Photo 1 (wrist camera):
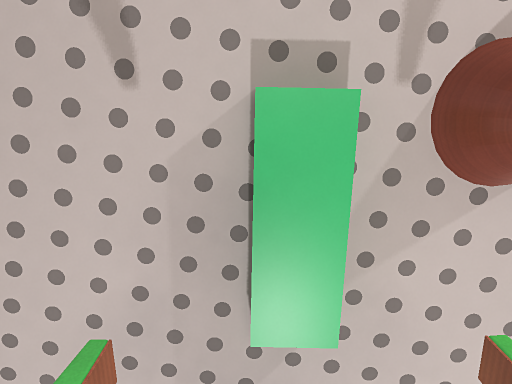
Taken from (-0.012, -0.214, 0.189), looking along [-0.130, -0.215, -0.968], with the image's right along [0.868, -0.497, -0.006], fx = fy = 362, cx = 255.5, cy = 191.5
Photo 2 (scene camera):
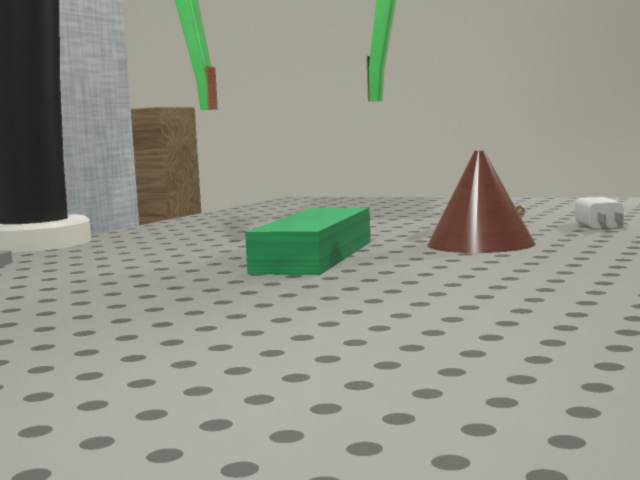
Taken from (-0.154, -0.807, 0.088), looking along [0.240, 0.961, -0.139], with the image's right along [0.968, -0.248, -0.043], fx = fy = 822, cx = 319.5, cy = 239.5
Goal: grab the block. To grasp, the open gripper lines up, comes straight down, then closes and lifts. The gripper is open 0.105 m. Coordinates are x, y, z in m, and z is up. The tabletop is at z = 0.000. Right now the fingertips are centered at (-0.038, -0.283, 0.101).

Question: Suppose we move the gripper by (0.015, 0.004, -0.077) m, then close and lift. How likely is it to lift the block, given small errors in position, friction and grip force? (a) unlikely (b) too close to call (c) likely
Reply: b
